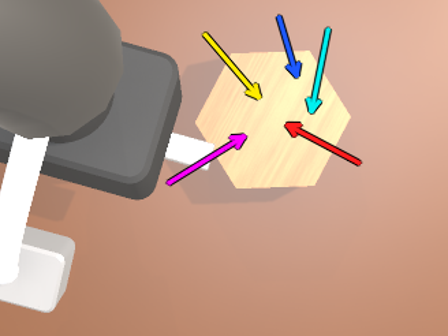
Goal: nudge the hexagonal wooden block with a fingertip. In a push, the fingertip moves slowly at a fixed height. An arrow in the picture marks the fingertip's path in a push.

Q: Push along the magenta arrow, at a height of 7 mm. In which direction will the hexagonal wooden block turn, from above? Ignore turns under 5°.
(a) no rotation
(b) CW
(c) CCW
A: a
